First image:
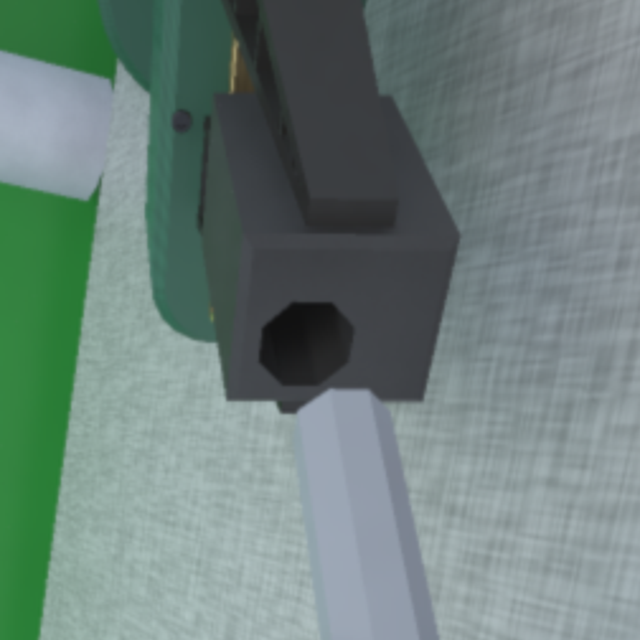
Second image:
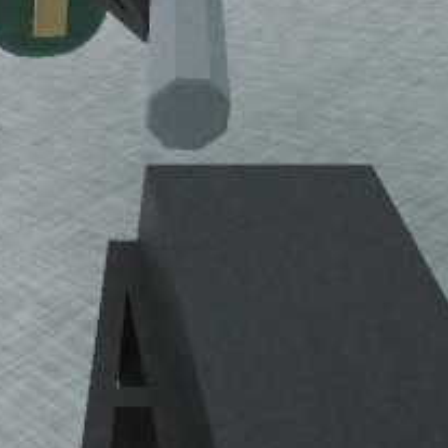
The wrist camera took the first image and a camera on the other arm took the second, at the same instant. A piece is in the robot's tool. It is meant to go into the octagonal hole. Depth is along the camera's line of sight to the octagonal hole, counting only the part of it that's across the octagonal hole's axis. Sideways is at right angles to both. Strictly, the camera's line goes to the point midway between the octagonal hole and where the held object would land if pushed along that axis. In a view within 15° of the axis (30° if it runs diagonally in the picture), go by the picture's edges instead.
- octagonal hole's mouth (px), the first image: (306, 344)
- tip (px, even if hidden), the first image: (340, 422)
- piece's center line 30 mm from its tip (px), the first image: (370, 591)
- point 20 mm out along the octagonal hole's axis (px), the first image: (324, 415)
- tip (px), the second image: (187, 116)
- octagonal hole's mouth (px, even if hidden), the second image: (264, 232)
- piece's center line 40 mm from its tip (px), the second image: (185, 6)
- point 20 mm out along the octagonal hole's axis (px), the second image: (234, 151)
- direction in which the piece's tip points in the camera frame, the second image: [-0.15, 0.62, -0.77]
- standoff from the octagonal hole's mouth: 30 mm
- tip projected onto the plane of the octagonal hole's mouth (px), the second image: (225, 232)
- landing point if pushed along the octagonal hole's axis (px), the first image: (310, 314)

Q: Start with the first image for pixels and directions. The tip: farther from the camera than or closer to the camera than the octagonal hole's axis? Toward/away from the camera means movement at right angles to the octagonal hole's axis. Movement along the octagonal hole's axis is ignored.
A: closer

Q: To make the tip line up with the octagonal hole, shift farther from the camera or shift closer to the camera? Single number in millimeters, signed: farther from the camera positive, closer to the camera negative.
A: 5

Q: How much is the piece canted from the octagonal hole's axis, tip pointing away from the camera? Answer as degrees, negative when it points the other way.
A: -8

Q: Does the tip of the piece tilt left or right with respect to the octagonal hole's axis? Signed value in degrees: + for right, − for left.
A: 3

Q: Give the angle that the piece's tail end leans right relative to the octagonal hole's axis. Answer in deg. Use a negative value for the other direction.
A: -3

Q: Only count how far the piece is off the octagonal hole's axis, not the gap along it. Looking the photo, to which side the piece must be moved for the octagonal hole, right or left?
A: Left

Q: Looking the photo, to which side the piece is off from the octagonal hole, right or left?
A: Right
